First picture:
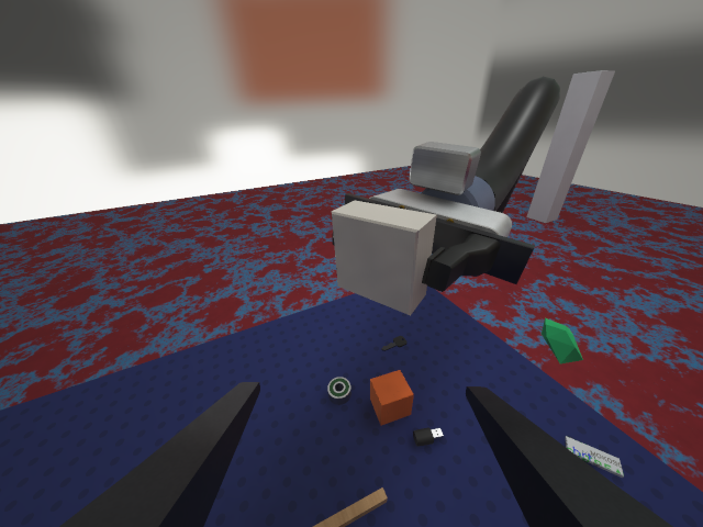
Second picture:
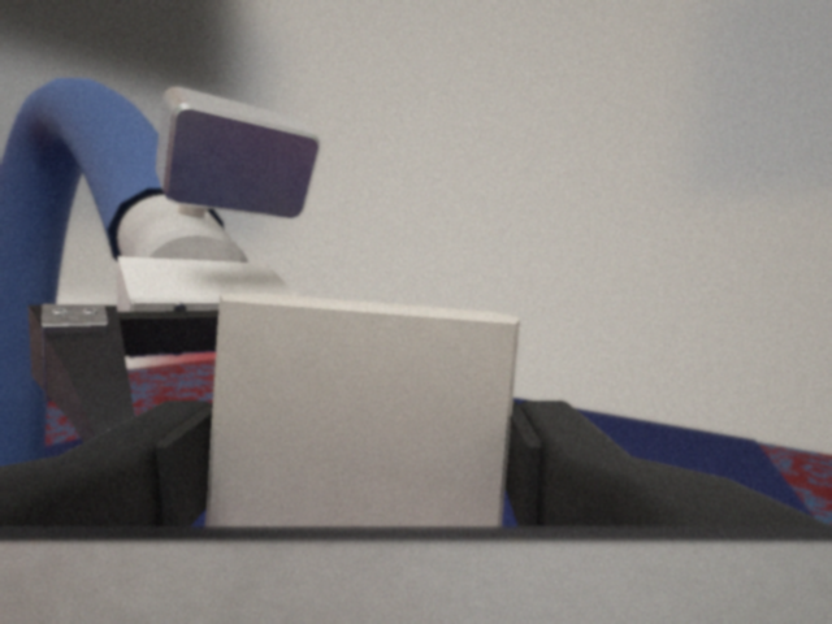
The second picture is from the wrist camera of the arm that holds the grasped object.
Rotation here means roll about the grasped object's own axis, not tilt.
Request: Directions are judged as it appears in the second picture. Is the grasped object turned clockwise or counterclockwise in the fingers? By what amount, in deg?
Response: clockwise, 5°
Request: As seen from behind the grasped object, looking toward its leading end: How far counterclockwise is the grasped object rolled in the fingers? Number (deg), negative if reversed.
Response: -5
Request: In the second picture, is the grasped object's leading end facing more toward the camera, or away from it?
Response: away
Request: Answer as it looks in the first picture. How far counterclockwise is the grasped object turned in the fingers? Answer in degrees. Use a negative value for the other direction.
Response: 5
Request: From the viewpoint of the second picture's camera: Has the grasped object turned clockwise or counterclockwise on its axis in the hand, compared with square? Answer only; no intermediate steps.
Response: clockwise
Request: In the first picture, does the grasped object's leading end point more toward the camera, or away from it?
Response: toward
